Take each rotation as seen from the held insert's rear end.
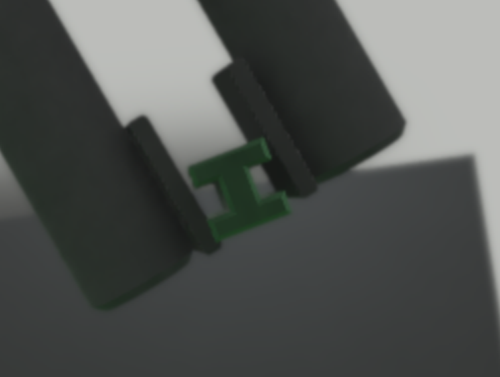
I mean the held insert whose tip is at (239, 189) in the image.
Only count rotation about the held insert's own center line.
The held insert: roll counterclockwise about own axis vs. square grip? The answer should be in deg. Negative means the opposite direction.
10
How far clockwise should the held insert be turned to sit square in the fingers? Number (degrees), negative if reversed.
10
